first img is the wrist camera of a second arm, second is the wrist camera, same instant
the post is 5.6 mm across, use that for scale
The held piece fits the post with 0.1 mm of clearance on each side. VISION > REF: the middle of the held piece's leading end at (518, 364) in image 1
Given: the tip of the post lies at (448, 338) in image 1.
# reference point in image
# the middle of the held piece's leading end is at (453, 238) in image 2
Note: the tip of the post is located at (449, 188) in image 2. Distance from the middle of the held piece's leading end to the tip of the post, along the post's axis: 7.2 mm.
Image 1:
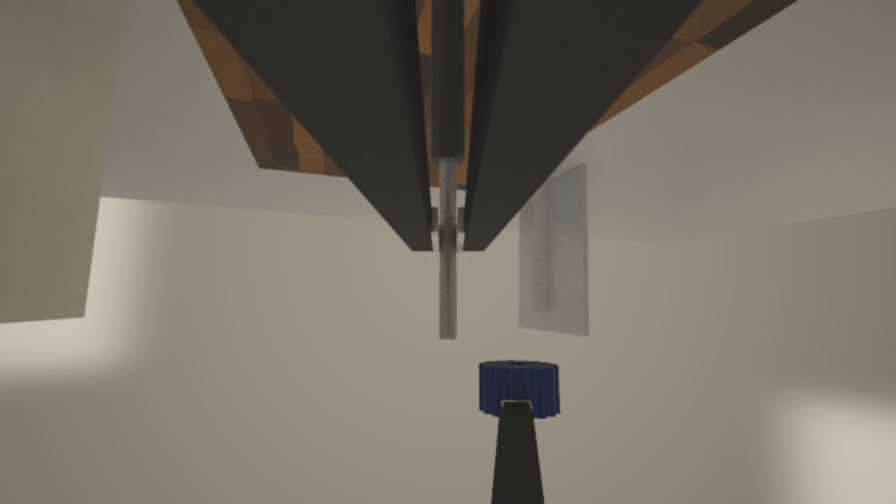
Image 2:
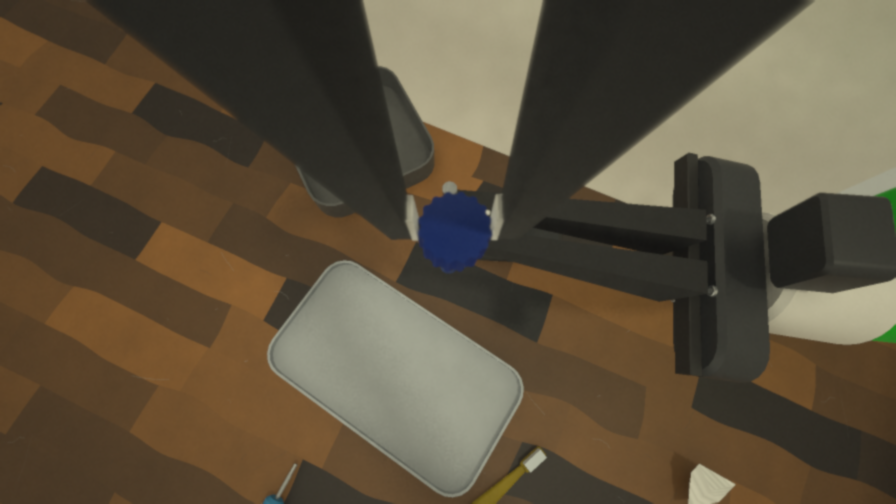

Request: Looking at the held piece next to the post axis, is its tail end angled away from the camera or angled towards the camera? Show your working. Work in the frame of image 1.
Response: Leading end at (518, 364)
10 mm back along its center line: (518, 398)
If it were straight, that would be at (518, 398)
The difference has a component of 0.3 px towards the camera
At about 0.83 px/mm, that's 0.3 / 0.83 = 0.4 mm
Its tail end leans asin(0.4 / 10) = 2° that way, so its leading end points away from the camera
Answer: towards
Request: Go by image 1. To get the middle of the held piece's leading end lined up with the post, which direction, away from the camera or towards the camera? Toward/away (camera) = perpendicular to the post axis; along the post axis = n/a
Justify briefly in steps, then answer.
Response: Image 1: leading end at (518, 364), post at (448, 338)
Image 2: leading end at (453, 238), post at (449, 188)
Let g be the gap along the axis, d the offset away from image 1's camera, and s the offset to the right in image 1
s ≈ 21.5 mm
In image 1 it looks 7.5 mm out along the axis: 1.0 g - 0.09 d + 0.01 s = 7.5
In image 2 it looks 1.4 mm across the axis (right is positive): -1.0 d - 0.04 s = 1.4
Solving: g = 7.1 mm, d = -2.3 mm
Answer: away
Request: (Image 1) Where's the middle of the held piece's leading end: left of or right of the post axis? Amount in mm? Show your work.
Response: Leading end at (518, 364), post at (448, 338)
Gap along the axis ≈ 7.2 mm
Pushed straight on, it lands at (517, 340)
Its miss has a component of 69.6 px right
Scale that way ≈ 3.23 px/mm
Offset = 69.6 / 3.23 = 21.5 mm
Answer: 21.5 mm right
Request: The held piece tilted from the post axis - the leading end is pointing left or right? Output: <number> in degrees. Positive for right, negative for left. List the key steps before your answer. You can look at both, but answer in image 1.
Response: Leading end at (518, 364)
10 mm back along its center line: (518, 398)
If it were straight, that would be at (518, 398)
The difference has a component of 0.0 px left
At about 3.36 px/mm, that's 0.0 / 3.36 = 0.0 mm
Its tail end leans asin(0.0 / 10) = 0° that way
Answer: 0
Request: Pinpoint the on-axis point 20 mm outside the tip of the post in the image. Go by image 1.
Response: (448, 404)
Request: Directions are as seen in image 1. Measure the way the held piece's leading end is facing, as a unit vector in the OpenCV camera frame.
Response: [0.00, -0.99, 0.15]
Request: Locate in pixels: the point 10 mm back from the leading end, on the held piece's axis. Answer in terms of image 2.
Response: (454, 229)
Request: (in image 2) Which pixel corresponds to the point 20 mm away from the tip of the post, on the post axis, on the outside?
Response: (450, 164)
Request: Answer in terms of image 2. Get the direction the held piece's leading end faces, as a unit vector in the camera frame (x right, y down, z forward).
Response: [-0.04, 0.25, 0.97]
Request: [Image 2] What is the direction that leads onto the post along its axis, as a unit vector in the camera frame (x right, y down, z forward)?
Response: [0.00, 0.25, 0.97]
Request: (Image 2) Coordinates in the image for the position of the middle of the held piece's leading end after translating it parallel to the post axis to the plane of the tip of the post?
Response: (452, 243)
